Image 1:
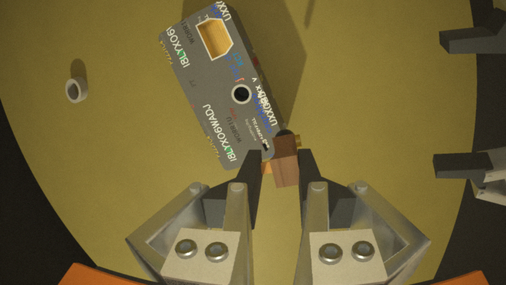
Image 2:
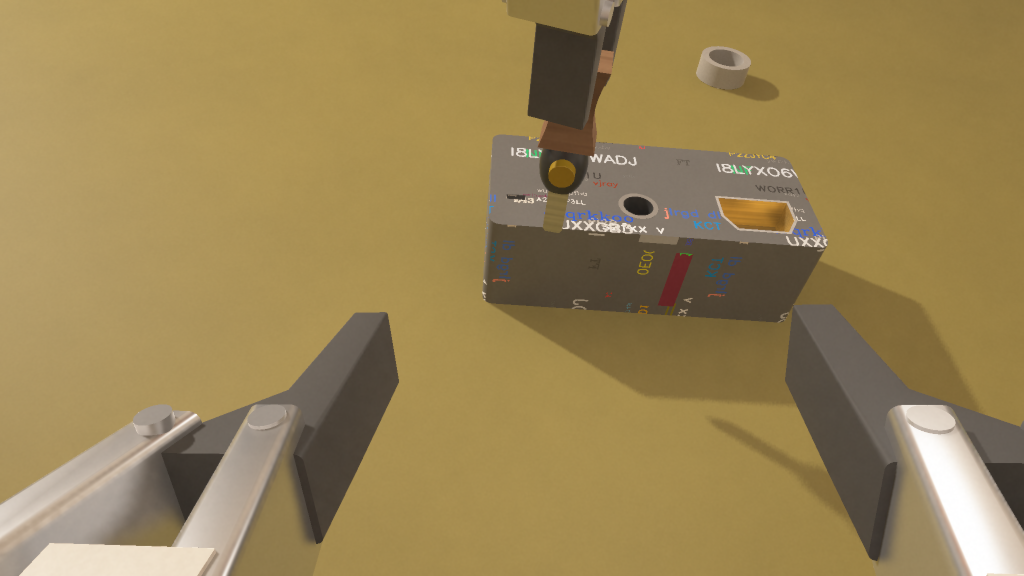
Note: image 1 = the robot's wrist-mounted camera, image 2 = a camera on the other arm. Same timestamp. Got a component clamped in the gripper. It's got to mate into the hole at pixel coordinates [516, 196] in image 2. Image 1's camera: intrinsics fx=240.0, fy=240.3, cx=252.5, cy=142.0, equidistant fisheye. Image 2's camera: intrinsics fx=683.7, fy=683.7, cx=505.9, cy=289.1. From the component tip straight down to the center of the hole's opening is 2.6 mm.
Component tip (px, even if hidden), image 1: (285, 126)
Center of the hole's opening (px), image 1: (265, 147)
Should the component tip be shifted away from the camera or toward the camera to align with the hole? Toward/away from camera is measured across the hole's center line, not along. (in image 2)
Away
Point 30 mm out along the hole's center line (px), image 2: (526, 113)
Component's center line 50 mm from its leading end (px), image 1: (285, 167)
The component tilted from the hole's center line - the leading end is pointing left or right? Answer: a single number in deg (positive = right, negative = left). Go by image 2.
0.0
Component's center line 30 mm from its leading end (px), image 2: (567, 144)
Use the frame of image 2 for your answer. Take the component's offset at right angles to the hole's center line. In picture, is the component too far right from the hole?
Yes
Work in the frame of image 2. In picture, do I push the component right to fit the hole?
No
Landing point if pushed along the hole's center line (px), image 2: (550, 236)
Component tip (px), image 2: (552, 230)
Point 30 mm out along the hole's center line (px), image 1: (261, 170)
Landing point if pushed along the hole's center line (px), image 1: (285, 124)
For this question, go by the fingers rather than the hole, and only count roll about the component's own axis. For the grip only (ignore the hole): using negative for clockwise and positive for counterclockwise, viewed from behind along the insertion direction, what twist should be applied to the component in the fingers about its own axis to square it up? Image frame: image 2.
-10.5°
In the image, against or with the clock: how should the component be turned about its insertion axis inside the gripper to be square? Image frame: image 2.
with the clock
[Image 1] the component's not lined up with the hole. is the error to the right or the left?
to the right
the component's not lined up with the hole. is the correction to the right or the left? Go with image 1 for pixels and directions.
to the left
